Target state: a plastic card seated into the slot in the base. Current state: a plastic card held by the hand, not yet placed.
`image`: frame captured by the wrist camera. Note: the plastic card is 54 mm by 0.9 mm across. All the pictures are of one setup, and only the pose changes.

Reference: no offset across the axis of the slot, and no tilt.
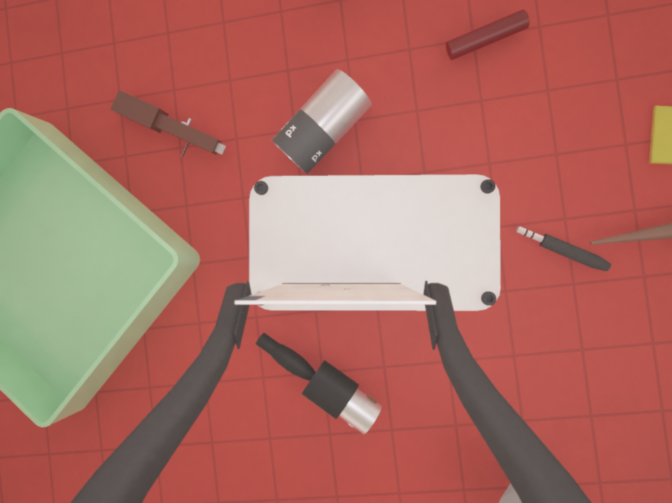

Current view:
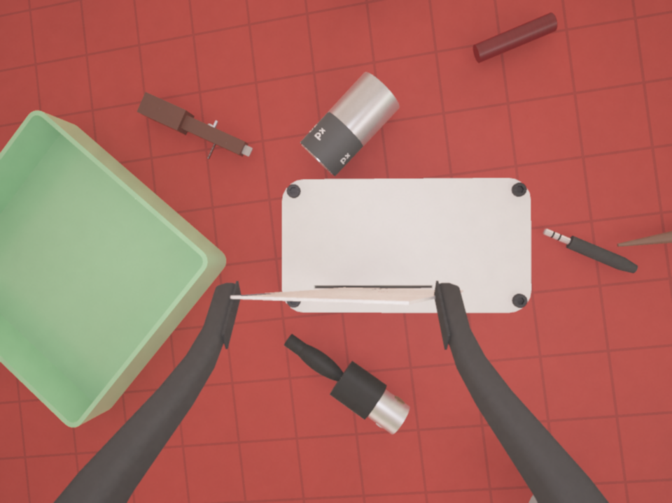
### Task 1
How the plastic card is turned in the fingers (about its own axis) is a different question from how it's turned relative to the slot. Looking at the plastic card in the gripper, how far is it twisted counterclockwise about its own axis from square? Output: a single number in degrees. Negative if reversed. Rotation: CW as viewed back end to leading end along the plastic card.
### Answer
0
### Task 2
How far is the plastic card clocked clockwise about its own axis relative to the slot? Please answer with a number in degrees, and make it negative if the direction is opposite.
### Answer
0
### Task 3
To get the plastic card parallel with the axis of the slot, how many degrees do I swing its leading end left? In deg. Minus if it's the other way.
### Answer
22
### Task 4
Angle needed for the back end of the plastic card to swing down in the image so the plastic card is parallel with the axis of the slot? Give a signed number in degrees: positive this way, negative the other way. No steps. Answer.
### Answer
2

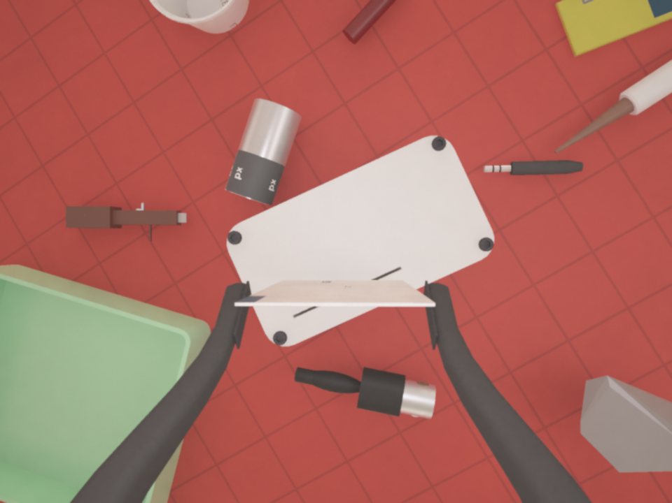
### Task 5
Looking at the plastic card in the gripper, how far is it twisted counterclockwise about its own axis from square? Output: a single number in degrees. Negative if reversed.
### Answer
0
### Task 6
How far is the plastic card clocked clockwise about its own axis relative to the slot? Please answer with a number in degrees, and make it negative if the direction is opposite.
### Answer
24
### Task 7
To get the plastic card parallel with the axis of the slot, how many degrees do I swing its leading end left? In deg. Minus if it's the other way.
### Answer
1
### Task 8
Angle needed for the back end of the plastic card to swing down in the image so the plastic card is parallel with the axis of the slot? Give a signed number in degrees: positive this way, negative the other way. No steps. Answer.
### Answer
-2

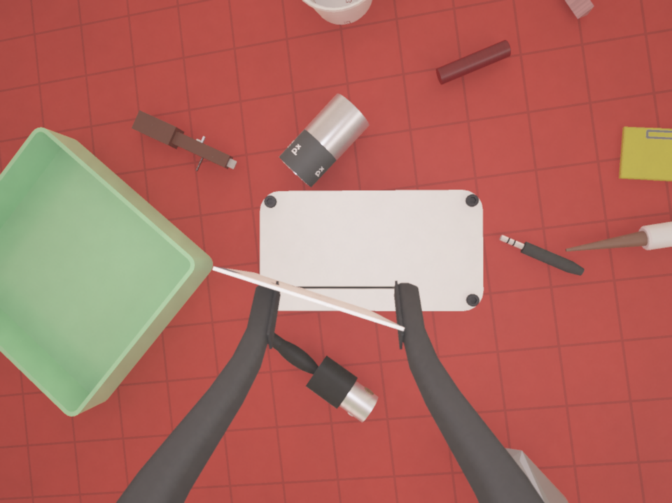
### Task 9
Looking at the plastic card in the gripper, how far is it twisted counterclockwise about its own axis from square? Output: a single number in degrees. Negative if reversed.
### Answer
-18
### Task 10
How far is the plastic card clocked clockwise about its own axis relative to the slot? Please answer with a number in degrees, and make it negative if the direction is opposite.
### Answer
18
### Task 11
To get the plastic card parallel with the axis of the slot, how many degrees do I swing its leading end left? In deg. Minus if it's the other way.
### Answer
-5
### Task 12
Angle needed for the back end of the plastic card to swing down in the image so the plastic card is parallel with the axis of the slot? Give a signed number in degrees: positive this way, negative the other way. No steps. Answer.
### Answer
3

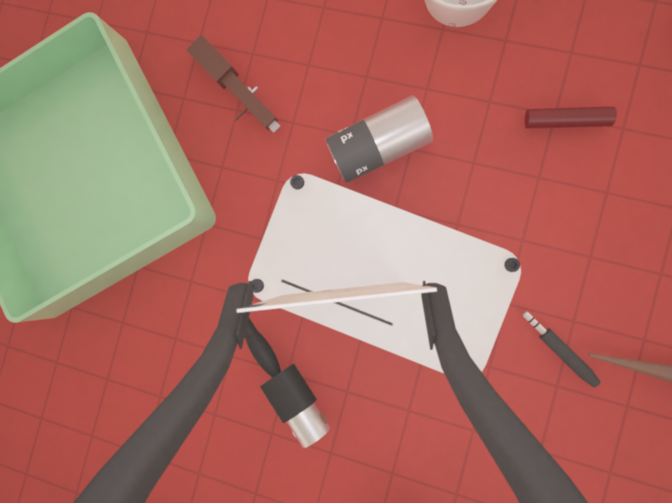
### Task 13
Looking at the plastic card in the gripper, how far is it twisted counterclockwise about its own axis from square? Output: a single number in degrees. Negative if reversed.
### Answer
6
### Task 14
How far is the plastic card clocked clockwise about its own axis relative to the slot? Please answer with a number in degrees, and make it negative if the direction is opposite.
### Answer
-28
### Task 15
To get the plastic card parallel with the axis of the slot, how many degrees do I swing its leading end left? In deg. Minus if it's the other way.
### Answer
-1
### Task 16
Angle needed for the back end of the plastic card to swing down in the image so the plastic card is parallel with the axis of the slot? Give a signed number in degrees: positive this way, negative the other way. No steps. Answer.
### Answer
2

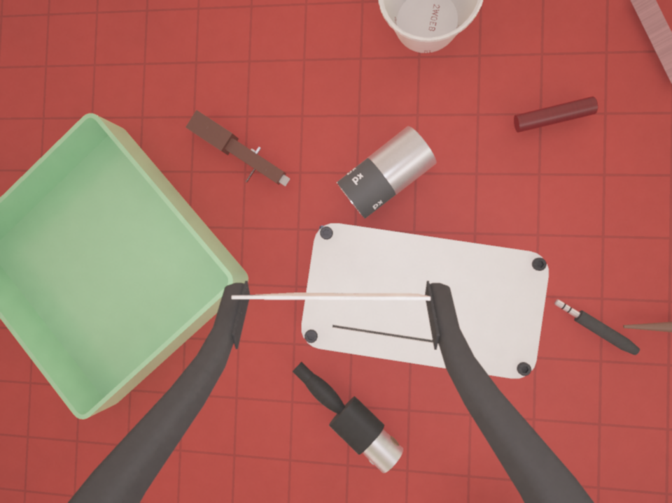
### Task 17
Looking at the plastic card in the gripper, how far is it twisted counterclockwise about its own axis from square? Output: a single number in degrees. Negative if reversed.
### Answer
0
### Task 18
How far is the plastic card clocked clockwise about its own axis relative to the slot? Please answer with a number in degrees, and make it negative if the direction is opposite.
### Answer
-9
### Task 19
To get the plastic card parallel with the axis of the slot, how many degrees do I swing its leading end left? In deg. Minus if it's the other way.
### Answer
6
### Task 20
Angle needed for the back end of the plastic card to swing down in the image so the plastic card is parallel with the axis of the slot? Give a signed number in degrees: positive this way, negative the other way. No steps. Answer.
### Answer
4

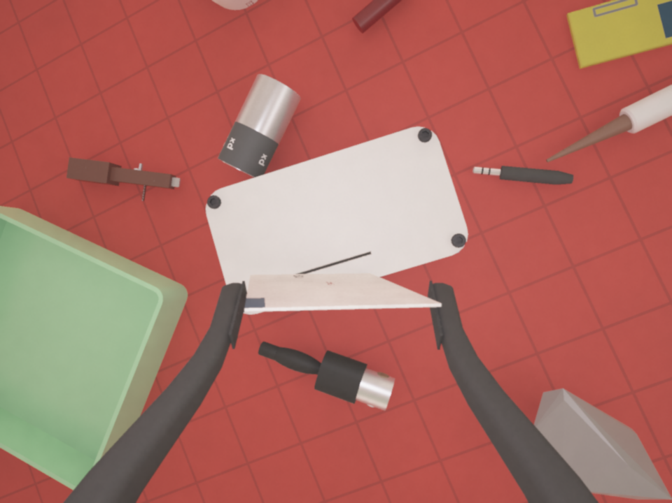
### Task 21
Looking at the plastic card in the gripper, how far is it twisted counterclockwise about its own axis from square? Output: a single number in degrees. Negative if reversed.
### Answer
0
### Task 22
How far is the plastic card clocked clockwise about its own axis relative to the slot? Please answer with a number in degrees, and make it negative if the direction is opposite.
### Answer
17
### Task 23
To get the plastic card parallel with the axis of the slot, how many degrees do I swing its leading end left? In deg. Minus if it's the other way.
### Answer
-14
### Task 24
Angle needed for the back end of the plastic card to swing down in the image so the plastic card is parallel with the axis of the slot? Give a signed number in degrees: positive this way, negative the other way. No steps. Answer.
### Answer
-6

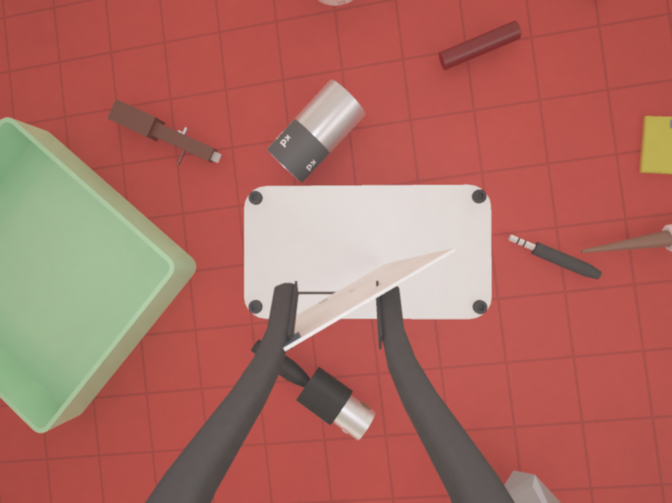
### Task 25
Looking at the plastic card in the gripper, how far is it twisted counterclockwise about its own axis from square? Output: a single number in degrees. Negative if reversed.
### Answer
30
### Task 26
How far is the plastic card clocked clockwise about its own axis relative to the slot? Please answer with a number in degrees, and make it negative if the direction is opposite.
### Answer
-29
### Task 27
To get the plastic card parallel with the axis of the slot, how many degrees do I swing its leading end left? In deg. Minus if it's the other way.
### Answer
-9
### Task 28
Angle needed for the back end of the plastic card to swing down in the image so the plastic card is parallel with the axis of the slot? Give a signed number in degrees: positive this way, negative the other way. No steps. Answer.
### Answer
4
